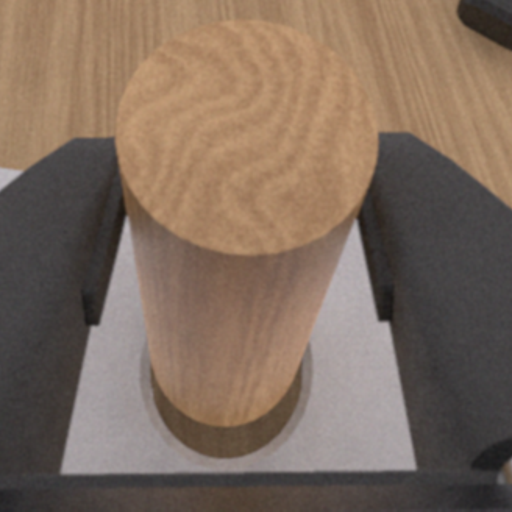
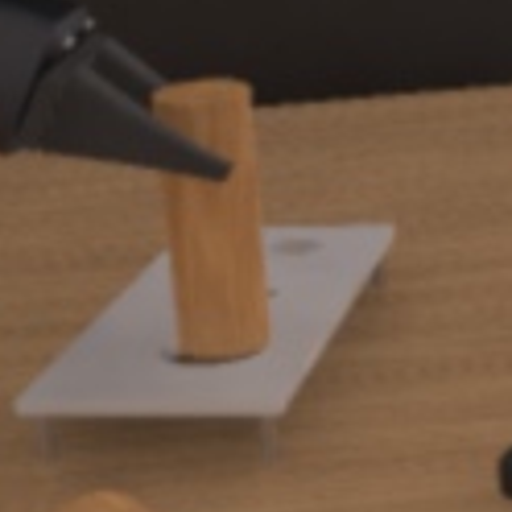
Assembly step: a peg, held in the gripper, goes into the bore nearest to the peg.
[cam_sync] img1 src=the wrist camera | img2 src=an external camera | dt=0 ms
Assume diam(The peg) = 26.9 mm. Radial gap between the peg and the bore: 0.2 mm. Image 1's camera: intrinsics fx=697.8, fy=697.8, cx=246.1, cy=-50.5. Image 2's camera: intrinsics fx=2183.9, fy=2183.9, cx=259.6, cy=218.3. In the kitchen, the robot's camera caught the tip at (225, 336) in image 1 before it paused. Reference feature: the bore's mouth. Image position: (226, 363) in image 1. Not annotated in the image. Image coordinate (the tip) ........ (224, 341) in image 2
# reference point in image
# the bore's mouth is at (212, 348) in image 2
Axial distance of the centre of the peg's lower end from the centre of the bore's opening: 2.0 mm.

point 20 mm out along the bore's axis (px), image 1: (224, 327)
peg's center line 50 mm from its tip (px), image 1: (237, 216)
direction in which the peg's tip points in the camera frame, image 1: [-0.05, 0.70, 0.71]
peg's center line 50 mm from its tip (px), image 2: (208, 172)
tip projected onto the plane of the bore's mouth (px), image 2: (225, 347)
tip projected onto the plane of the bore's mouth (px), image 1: (225, 339)
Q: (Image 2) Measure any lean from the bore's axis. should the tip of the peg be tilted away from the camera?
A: no
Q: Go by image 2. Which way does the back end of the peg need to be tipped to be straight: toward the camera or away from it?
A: The back end needs to be tipped away from the camera.
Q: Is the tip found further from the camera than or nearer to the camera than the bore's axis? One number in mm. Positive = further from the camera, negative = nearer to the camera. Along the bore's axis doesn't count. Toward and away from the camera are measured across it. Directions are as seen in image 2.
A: -0.3
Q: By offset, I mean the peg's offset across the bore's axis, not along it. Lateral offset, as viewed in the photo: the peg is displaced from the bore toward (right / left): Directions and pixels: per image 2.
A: Right
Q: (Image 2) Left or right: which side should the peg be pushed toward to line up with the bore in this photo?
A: left
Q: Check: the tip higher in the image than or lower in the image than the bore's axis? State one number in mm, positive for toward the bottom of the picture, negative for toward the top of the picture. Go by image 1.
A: -3.7
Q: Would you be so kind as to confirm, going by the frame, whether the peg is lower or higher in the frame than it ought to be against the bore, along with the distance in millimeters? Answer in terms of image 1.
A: Higher, 3.7 mm
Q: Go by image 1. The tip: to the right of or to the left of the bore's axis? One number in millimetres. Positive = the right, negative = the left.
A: -0.2
